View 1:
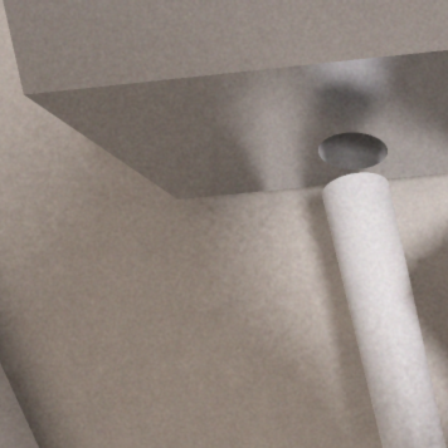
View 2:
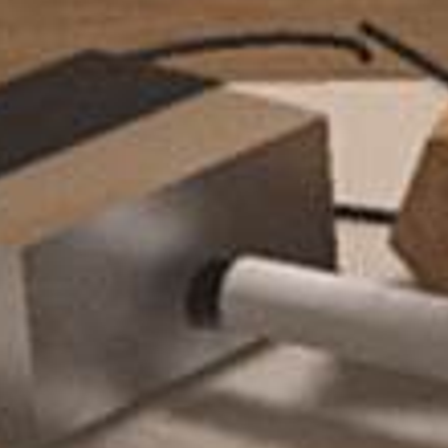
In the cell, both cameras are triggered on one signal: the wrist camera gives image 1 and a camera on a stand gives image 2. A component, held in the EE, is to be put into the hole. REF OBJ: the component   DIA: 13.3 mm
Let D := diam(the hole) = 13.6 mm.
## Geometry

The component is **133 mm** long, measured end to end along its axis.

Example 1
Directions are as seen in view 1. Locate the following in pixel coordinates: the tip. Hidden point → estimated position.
[356, 190]
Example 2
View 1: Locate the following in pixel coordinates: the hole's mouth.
[353, 152]
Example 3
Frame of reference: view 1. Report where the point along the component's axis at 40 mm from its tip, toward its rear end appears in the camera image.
[401, 391]
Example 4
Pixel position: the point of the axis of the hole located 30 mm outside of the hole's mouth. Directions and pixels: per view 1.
[370, 309]
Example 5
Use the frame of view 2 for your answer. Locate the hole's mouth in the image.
[212, 295]
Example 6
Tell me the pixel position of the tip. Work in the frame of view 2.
[243, 295]
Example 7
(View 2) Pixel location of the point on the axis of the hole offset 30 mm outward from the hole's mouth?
[337, 335]
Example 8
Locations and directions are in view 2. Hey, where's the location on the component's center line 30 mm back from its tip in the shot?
[385, 326]
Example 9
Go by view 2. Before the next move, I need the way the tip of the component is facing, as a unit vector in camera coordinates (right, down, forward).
[-0.79, -0.10, 0.60]
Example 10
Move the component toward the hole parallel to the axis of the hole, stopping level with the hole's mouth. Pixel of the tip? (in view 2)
[211, 284]
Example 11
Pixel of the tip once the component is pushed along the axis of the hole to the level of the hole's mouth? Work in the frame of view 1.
[351, 146]
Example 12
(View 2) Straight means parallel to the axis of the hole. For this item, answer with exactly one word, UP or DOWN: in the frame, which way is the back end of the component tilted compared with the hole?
UP
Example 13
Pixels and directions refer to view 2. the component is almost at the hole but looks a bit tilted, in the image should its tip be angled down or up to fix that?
its tip should be angled up.
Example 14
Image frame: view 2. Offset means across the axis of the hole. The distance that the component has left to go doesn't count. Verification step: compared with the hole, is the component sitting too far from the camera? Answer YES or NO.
NO
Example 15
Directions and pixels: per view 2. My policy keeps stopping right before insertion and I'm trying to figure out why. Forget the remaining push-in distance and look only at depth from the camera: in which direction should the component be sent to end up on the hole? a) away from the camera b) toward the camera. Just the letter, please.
a
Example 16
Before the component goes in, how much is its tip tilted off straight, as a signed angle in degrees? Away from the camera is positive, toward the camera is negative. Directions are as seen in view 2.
-6°
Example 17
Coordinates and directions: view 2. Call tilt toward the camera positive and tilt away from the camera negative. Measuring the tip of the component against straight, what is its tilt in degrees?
+6°
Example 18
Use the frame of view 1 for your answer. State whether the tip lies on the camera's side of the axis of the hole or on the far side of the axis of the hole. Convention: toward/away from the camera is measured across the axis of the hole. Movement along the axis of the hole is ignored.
Camera's side
